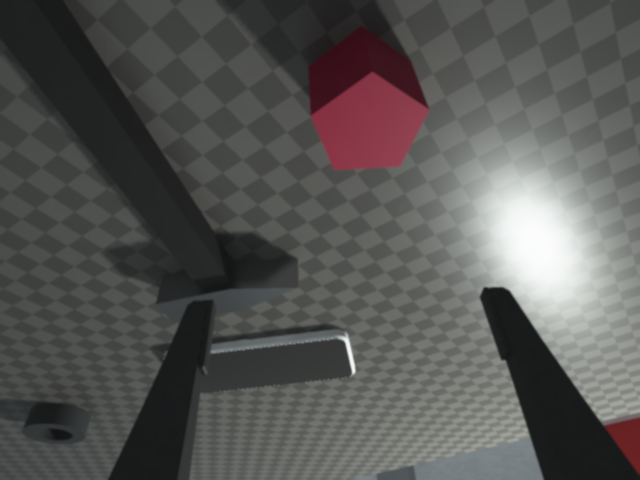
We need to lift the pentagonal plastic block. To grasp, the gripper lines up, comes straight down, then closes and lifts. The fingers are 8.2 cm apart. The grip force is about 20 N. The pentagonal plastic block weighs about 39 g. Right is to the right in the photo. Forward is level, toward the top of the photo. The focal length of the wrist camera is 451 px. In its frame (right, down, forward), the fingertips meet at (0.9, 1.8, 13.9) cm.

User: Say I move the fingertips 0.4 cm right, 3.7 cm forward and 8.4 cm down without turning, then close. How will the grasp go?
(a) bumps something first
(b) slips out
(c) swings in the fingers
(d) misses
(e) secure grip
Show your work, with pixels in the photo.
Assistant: Open fingertips: (234, 58) and (453, 50)
Their height above the table: 1.3 cm
Way in: clear.
The fingers overlap it by 2.4 cm from their tips.
They meet a corner or a slope.
That's too steep for friction to hold.
Answer: b

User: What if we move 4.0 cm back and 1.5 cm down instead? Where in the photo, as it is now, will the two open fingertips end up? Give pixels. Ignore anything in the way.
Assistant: (236, 328) and (443, 319)

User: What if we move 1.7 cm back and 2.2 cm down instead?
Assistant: (229, 281) and (452, 271)

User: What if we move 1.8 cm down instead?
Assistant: (222, 258) and (466, 247)
